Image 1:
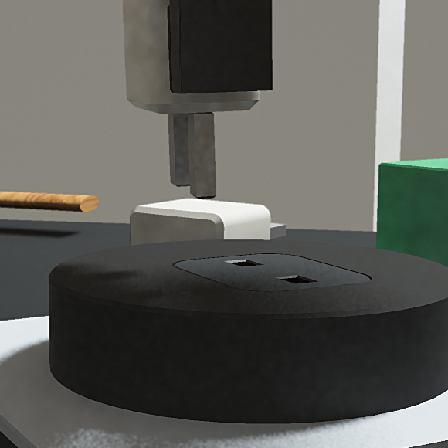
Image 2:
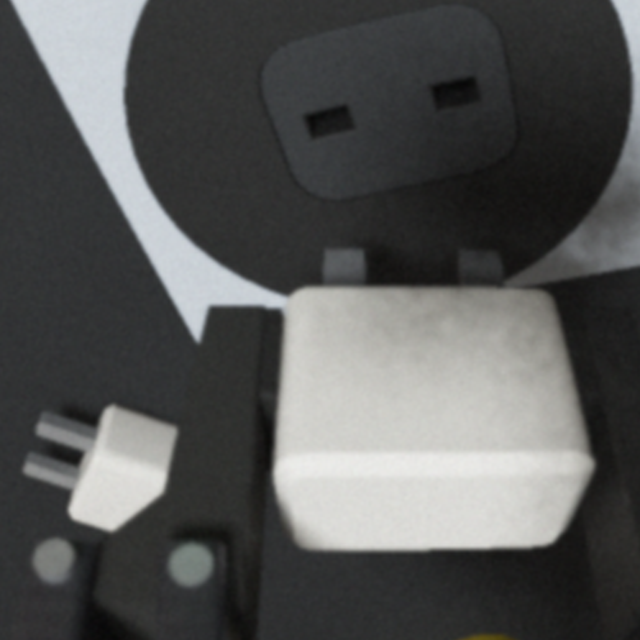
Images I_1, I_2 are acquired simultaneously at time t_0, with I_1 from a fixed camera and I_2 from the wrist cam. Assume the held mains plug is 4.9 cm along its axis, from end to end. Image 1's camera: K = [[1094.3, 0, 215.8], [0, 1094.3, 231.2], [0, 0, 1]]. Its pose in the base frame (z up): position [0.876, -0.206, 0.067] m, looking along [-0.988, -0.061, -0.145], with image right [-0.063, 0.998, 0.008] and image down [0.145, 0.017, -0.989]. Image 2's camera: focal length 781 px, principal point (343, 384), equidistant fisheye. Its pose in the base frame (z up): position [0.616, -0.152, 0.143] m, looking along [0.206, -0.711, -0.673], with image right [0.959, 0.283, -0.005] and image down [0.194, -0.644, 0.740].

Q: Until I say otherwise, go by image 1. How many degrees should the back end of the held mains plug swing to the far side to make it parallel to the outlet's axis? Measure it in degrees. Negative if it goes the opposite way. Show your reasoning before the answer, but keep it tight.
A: If it were straight, the held mains plug would be seen about 84° from end-on
It's seen about 83° from end-on
Its back end leans 84 - 83 = 1° to the near side, so its tip points to the far side
So: 1
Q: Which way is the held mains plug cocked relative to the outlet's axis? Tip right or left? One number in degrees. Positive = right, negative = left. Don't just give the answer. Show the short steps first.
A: Tip at (192, 190)
20 mm back along its center line: (188, 94)
If it were straight, that would be at (192, 94)
The difference has a component of 3.7 px left
At about 4.84 px/mm, that's 3.7 / 4.84 = 0.8 mm
Its back end leans asin(0.8 / 20) = 2° that way, so its tip points right
So: 2
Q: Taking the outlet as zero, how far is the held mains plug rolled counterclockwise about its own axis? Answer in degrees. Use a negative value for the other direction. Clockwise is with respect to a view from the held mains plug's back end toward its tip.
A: -16
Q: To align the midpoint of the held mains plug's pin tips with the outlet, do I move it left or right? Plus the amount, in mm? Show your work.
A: Tip at (192, 190), outlet at (269, 270)
Gap along the axis ≈ 18.1 mm
Pushed straight in, it lands at (191, 276)
Its miss has a component of 77.5 px left
Scale that way ≈ 4.65 px/mm
Offset = 77.5 / 4.65 = 16.7 mm
So: right, 16.7 mm
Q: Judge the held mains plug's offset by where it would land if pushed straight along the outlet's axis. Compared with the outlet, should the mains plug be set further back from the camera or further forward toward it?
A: Further back
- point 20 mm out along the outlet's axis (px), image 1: (270, 179)
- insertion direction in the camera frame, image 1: [-0.01, 0.99, 0.15]
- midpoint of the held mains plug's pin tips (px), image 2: (411, 256)
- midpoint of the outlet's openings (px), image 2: (392, 108)
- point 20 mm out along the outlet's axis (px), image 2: (398, 170)
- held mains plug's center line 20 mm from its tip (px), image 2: (419, 346)
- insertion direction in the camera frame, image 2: [0.01, -0.74, 0.67]
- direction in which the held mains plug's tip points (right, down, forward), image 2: [0.00, -0.77, 0.64]
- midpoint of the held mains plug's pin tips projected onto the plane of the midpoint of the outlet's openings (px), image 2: (405, 195)
